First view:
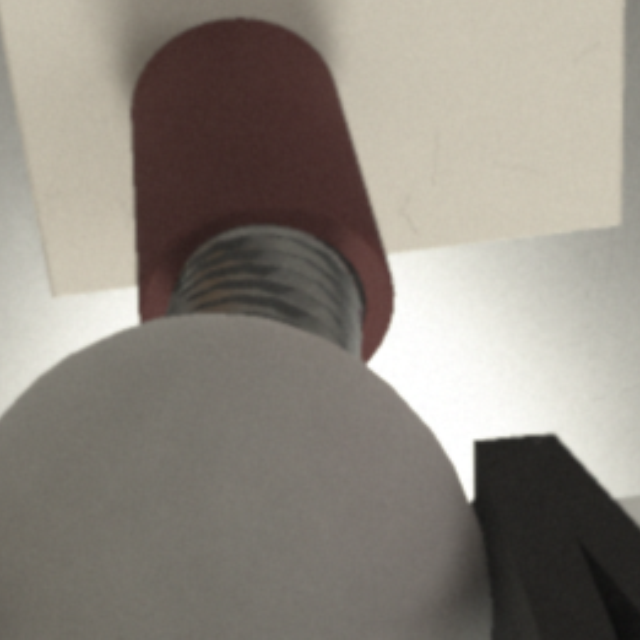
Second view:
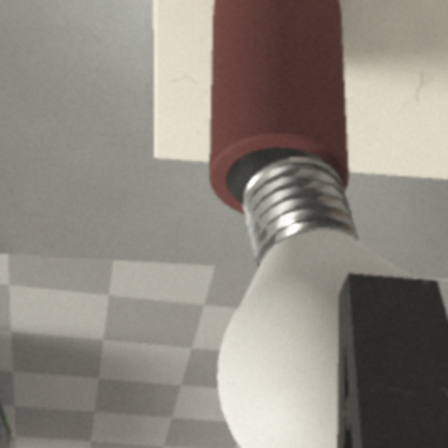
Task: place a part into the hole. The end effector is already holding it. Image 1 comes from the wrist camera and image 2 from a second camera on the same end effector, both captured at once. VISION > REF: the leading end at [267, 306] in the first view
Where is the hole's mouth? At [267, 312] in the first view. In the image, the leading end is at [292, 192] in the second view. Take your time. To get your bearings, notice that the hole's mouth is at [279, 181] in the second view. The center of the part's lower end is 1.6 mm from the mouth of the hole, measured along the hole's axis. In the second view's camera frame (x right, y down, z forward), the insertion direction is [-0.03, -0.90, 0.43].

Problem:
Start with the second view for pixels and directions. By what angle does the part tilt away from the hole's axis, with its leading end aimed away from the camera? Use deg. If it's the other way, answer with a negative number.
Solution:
9
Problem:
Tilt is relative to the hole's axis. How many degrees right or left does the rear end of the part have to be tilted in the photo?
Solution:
10° left.
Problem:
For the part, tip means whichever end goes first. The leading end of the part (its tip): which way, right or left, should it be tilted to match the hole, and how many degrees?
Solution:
Right, 10°
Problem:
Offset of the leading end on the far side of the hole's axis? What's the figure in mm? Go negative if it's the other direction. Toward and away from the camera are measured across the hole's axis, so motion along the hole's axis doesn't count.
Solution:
0.2
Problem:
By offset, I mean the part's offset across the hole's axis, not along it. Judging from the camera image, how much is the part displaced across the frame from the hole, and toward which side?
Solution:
1.7 mm toward the right
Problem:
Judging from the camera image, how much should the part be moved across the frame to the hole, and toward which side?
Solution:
1.7 mm toward the left
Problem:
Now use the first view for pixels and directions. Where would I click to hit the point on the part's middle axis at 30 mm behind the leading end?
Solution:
[214, 578]
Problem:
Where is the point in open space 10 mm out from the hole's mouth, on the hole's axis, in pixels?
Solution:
[282, 401]
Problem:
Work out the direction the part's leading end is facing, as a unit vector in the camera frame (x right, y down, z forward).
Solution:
[0.13, -0.33, 0.94]
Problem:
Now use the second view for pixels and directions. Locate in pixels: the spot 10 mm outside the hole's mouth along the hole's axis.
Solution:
[280, 243]
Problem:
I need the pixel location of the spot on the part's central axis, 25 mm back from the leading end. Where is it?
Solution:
[329, 335]
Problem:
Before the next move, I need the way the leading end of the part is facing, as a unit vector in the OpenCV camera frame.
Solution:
[-0.21, -0.81, 0.55]
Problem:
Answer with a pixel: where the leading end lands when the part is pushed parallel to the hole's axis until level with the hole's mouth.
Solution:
[291, 182]
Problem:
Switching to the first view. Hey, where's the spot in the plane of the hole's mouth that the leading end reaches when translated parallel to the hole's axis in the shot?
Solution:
[265, 293]
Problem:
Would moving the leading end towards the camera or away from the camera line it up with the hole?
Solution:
away
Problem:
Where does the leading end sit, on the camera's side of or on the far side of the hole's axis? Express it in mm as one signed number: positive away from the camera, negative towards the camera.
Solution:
-1.7
